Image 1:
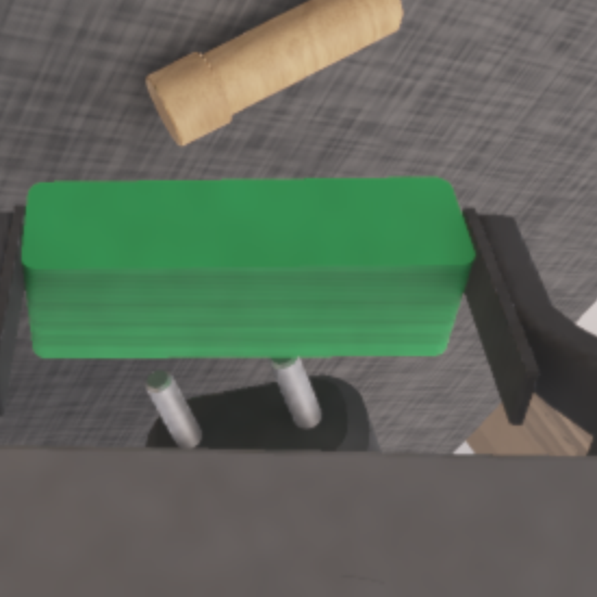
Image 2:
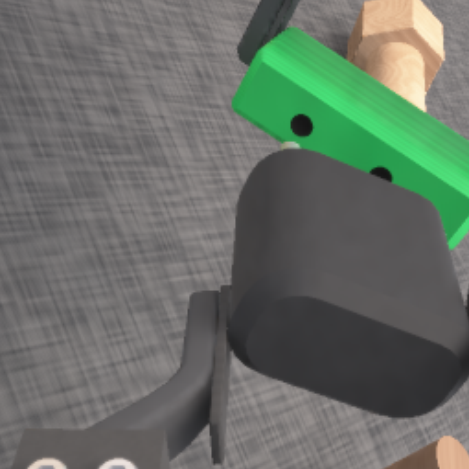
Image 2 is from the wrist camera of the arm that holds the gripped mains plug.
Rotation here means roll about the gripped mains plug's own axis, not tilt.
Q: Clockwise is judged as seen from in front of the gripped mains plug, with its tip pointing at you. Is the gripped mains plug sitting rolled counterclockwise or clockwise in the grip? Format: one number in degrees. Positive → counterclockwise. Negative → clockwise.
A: 26

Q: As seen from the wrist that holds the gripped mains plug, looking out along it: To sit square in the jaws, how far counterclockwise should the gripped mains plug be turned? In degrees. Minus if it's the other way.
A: 26
